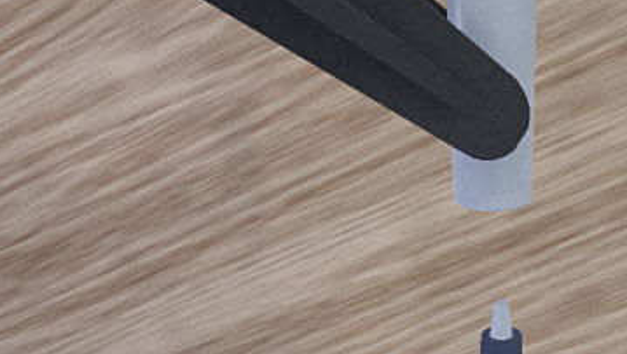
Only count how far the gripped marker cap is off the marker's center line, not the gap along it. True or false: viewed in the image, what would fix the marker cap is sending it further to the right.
True
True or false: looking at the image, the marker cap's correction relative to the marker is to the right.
True
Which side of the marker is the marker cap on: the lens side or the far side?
the lens side
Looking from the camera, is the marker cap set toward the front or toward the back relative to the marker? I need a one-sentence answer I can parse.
It is set toward the front.
